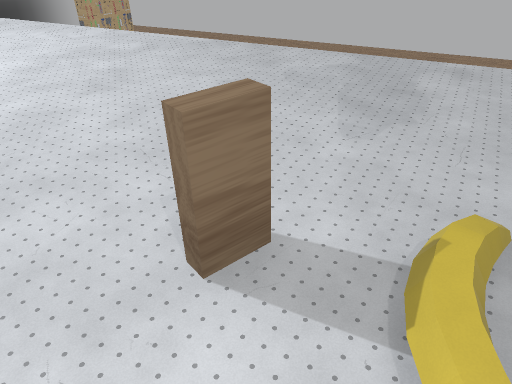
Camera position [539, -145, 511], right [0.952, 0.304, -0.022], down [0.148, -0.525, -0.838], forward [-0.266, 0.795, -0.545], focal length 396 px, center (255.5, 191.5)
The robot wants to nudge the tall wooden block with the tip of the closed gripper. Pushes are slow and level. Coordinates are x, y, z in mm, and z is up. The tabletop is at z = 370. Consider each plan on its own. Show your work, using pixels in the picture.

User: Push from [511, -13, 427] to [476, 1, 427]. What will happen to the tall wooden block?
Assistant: Center of mass: [224, 182]
Path: [292, 184] to [224, 156]
The push is 57 mm up, and the edge of the base is 10 mm past the center of mass.
Tipping takes table friction over about 0.2, and most tables have more.
Answer: It starts to tip over.

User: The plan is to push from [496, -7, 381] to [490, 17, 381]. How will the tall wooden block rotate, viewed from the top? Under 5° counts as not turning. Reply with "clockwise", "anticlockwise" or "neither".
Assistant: Center of mass: [224, 182]
Path: [262, 254] to [264, 223]
Looking along the push, its line passes 18 mm right of the center of mass.
Pushing on the right turns it counterclockwise.
Answer: anticlockwise
